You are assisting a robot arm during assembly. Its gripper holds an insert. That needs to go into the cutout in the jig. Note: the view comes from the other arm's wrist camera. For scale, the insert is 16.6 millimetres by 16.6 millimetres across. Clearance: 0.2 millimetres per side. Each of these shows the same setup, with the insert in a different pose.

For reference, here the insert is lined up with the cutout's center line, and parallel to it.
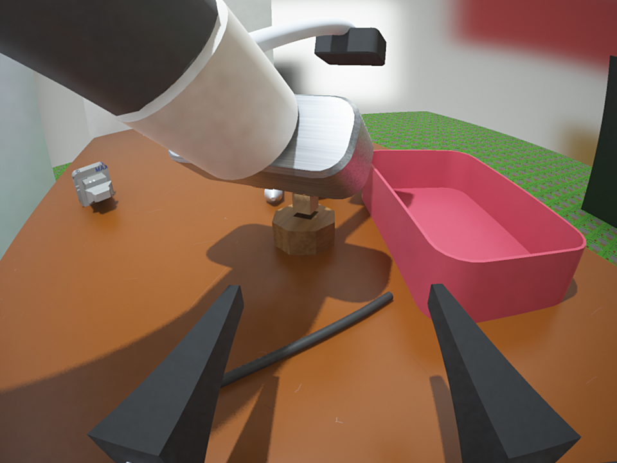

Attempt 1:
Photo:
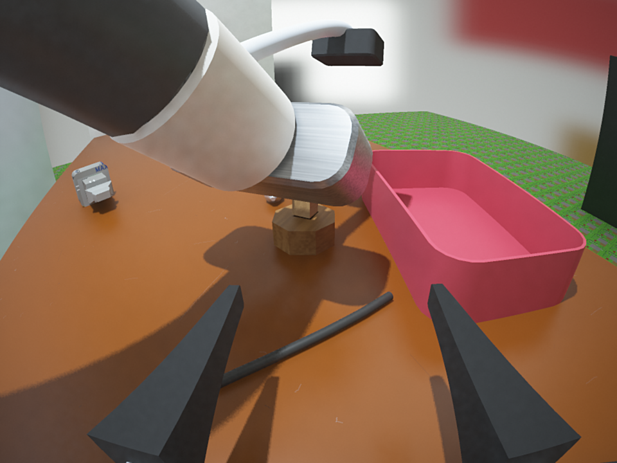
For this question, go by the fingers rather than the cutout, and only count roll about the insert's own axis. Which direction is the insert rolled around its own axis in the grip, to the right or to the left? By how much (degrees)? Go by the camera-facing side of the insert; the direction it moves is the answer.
0°
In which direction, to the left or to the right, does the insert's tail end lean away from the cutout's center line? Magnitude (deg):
2° right
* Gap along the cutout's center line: 2.0 mm

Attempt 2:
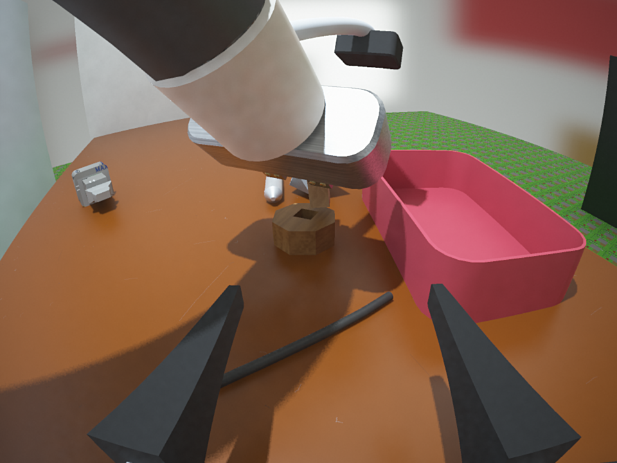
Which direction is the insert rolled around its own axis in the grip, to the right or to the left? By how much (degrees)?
21° right
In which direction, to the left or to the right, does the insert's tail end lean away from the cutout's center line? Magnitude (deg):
5° left
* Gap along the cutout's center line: 6.6 mm

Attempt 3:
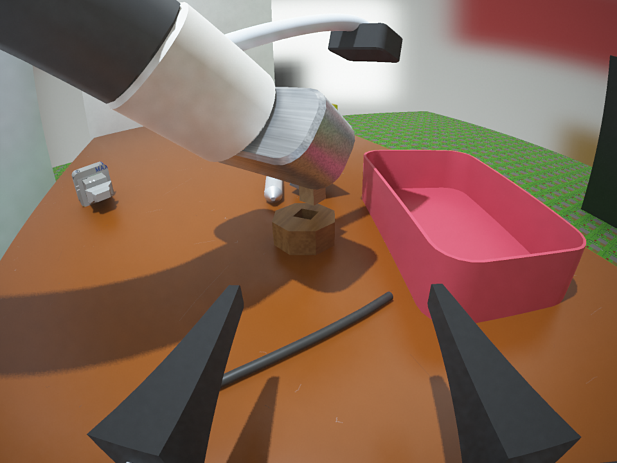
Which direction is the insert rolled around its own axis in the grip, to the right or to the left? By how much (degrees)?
0°
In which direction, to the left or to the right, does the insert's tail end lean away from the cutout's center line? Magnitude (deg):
1° left
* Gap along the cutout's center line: 8.0 mm

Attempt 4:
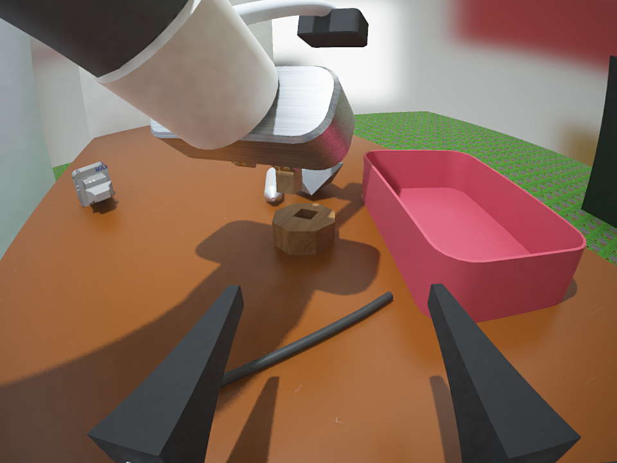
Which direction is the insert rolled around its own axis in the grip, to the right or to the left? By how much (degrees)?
0°
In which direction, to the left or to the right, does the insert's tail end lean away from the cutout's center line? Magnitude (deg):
0°
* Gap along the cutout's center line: 21.3 mm
